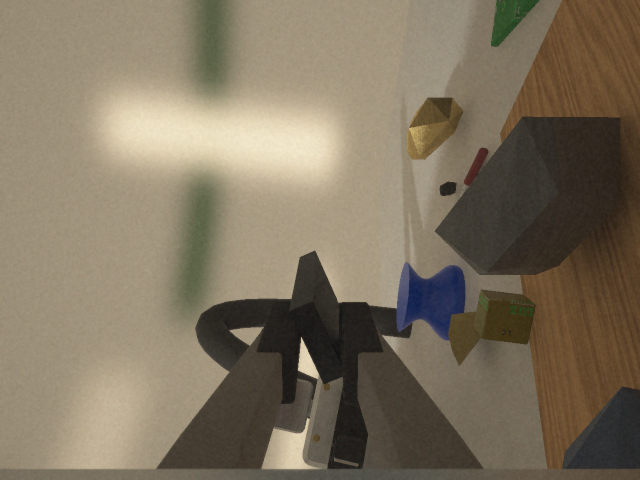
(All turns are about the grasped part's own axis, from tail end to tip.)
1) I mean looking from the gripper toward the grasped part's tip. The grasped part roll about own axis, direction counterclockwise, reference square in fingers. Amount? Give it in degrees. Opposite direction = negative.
24

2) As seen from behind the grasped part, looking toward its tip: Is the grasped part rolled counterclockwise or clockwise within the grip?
counterclockwise

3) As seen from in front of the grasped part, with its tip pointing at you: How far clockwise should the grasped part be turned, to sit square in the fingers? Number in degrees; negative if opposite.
-24

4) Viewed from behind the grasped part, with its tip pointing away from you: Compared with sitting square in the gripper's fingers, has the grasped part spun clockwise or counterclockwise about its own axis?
counterclockwise
